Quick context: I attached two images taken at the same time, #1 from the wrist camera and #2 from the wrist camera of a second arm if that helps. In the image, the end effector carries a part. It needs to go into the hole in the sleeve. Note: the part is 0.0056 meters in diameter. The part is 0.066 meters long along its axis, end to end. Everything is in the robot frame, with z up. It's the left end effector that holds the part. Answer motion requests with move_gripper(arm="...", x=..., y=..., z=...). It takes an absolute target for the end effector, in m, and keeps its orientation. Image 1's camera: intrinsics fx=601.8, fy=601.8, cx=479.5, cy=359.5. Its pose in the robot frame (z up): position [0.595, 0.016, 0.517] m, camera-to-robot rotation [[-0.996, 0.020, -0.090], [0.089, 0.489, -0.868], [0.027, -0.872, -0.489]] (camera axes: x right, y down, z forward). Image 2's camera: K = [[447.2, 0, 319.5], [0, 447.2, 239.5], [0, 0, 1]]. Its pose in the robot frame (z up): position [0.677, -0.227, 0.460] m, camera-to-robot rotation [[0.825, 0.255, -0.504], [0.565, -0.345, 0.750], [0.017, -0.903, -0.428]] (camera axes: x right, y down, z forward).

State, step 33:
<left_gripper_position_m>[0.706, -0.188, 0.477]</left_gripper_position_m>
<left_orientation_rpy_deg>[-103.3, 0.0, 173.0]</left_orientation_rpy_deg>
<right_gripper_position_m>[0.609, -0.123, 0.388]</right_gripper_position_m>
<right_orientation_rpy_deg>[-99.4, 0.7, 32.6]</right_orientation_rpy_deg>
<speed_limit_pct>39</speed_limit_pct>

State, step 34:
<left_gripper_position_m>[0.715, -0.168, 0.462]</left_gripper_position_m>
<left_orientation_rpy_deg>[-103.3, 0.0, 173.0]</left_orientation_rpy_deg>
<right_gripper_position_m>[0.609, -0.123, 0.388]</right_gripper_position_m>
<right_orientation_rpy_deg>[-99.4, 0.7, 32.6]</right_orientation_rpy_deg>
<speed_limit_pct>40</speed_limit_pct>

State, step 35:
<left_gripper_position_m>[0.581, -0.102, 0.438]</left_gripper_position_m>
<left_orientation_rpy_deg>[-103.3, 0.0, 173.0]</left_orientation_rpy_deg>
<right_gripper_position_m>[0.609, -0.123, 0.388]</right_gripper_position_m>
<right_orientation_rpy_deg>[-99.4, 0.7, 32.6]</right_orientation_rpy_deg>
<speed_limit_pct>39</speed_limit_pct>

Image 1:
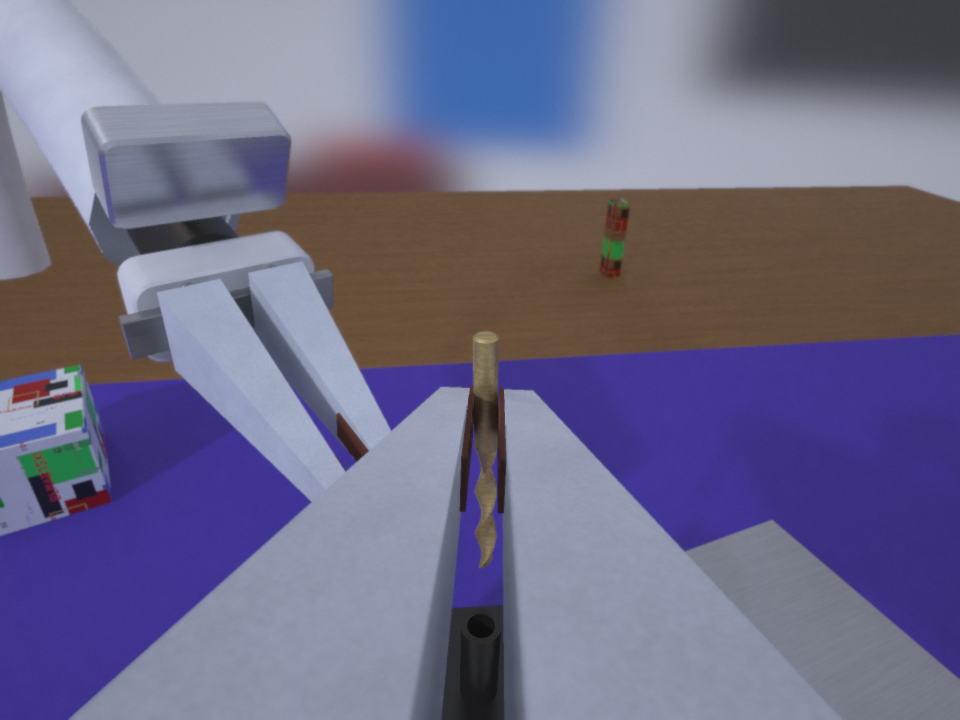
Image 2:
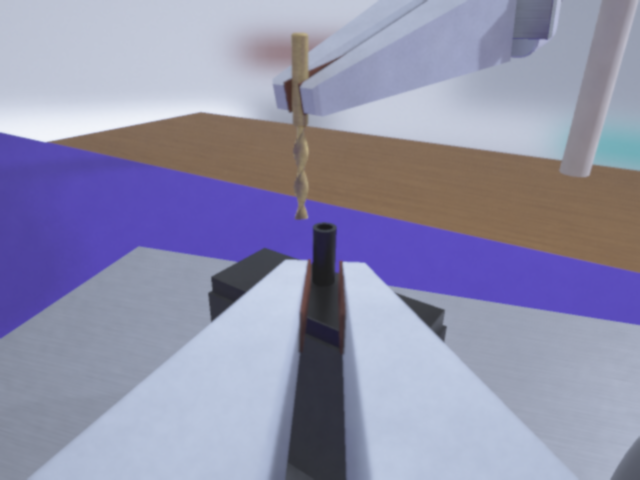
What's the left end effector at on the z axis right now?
0.438 m
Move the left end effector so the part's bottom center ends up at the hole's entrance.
move_gripper(arm="left", x=0.583, y=-0.088, z=0.430)
